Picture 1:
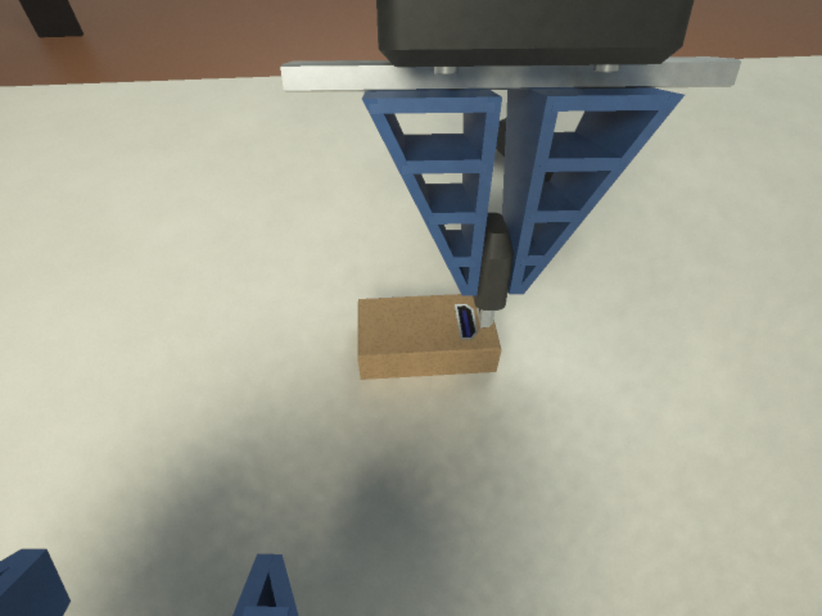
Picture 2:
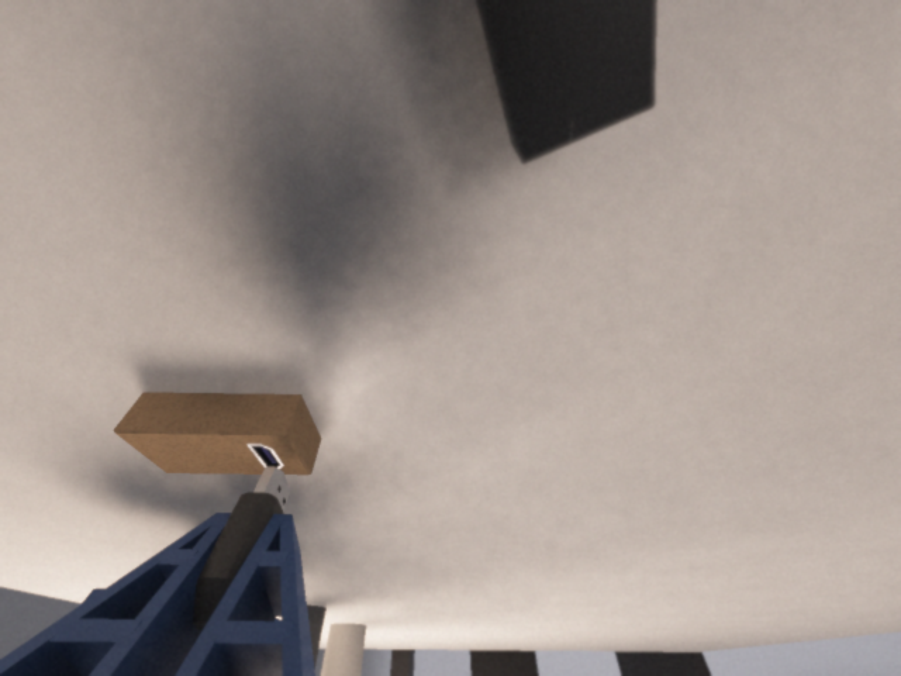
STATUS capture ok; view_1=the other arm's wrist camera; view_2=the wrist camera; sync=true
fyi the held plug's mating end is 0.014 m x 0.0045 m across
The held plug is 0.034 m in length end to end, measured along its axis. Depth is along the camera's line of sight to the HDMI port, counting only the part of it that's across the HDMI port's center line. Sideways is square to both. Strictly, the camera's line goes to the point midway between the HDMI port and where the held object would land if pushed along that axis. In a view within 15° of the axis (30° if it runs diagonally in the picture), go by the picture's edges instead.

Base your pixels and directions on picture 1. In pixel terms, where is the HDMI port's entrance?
x=466, y=321

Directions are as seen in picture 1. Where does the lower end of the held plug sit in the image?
x=484, y=314

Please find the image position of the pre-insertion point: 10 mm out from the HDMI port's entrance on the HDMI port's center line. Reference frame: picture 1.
x=469, y=301

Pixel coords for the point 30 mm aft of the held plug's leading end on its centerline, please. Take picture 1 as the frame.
x=493, y=234

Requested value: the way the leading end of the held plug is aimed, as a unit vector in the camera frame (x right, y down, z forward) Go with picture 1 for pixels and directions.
[0.01, 0.78, 0.62]

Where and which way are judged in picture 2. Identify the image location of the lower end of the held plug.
x=279, y=480

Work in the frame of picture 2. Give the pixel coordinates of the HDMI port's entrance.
x=267, y=457

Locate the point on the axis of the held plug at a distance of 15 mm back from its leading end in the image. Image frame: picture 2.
x=256, y=535

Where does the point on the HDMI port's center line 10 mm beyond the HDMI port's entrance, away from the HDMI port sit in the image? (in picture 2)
x=254, y=491

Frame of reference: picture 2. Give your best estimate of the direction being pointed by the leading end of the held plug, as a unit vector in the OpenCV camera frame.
[0.00, -0.57, 0.82]

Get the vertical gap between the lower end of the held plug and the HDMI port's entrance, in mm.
6.0 mm

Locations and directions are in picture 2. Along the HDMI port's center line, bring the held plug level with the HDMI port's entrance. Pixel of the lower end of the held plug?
x=286, y=461

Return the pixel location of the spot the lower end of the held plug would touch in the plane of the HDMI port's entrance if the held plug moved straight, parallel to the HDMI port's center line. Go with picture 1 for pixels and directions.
x=481, y=325

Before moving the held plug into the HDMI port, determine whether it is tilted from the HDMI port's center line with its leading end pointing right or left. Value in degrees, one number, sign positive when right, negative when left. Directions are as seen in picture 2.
4

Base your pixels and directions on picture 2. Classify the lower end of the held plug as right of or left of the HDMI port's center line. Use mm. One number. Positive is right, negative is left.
5.5

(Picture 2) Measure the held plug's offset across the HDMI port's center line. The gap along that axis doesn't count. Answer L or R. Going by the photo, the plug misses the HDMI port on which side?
R

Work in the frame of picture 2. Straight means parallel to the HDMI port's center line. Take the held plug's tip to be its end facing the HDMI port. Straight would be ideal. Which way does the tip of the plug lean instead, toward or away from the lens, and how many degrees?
Away from the lens, 9°

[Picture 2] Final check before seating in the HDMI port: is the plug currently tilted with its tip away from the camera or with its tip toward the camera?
It is tilted with its tip 9° away from the camera.

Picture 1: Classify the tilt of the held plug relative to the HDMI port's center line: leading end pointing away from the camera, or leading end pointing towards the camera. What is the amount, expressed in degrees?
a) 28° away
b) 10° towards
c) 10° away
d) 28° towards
b
